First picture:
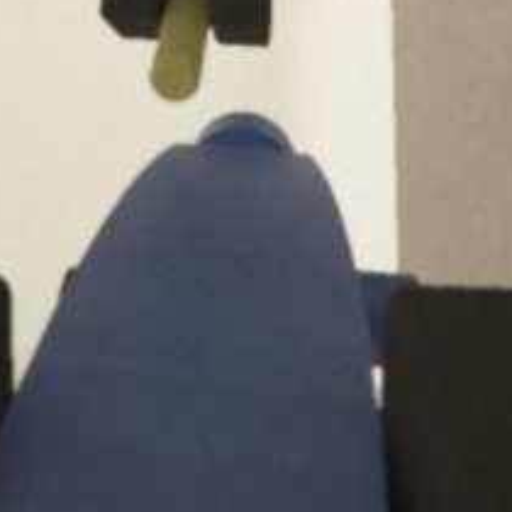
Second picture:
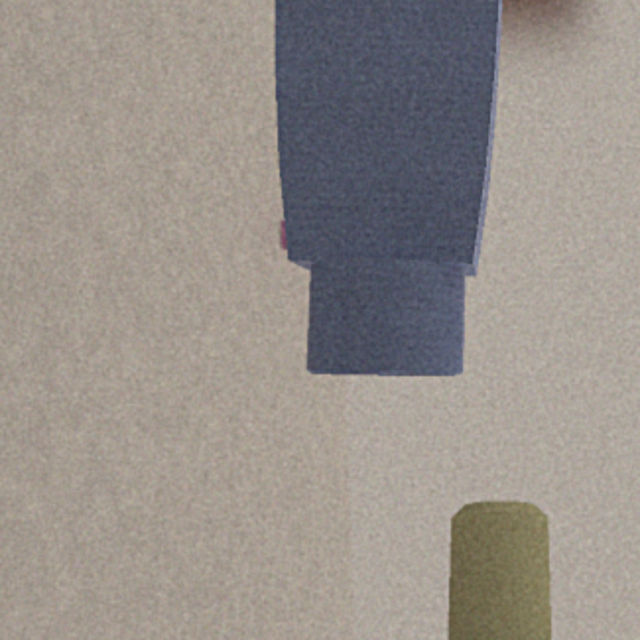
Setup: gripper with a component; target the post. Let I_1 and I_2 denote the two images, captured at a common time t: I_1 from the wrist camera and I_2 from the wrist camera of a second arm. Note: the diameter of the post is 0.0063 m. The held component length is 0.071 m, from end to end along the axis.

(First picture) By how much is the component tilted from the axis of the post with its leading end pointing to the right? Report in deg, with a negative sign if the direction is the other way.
3
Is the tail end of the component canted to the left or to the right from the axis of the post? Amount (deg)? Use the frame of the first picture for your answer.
left, 3°
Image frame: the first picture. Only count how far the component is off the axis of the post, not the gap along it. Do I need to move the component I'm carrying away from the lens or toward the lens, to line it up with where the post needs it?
I need to move it toward the lens.
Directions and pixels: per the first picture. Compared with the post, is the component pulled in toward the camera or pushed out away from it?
Pushed out
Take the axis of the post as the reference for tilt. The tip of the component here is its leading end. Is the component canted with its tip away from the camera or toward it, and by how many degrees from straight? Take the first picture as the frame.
Tip away from the camera, 19°
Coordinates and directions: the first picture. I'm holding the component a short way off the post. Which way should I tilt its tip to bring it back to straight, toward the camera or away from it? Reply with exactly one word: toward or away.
toward
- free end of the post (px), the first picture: (173, 81)
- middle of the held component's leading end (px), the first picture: (243, 168)
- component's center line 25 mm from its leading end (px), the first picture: (230, 257)
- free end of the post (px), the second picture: (499, 506)
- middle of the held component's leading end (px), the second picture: (386, 374)
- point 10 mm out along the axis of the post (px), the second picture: (499, 360)
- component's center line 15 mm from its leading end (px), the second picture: (392, 180)
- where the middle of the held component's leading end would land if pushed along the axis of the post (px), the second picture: (375, 514)
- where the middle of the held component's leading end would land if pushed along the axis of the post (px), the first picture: (246, 115)
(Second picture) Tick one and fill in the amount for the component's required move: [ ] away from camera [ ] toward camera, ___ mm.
Toward camera, 4.3 mm
